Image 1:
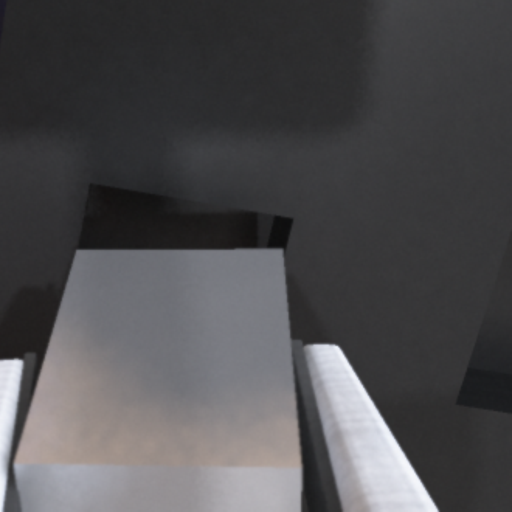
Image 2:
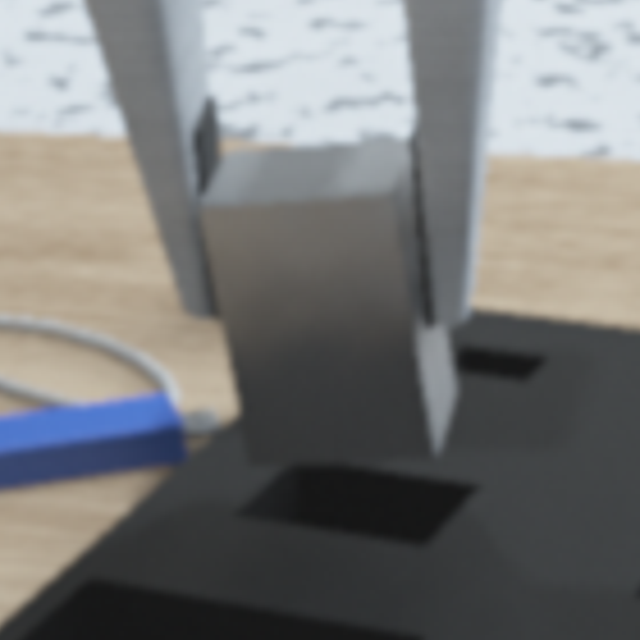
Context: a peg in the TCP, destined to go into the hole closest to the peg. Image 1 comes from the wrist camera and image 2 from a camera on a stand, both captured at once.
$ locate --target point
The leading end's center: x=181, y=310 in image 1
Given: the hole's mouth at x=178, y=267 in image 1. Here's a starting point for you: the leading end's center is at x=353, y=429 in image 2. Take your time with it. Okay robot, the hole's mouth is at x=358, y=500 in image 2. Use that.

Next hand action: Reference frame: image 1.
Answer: Tilt the peg's back end 6° to the right and 5° nearer to the camera, pivoting on its leading end. Roll it 13° clockwise, as seen from its back end. Move the peg 1.0 mm nearer to the camera. Then guide it straight in.
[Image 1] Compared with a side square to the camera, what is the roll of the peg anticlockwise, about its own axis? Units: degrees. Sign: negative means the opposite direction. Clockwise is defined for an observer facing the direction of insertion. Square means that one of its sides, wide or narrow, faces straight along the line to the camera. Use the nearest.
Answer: +7
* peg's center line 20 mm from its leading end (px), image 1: x=173, y=399
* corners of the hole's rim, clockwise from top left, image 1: x=89, y=183, x=293, y=218, x=261, y=347, x=65, y=316
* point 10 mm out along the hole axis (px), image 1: x=180, y=297
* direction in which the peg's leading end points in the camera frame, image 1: [0.07, -0.40, 0.91]
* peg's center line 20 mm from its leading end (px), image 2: x=332, y=311
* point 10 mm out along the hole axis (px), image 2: x=355, y=439
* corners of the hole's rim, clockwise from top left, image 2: x=233, y=515, x=296, y=456, x=482, y=485, x=425, y=547
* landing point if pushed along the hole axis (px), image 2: x=357, y=503
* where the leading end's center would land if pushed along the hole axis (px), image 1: x=178, y=273
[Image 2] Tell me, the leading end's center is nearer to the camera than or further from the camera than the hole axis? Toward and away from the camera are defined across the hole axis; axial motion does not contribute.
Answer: nearer
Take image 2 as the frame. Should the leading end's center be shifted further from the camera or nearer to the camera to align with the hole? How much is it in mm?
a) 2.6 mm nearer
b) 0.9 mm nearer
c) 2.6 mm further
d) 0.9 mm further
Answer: d
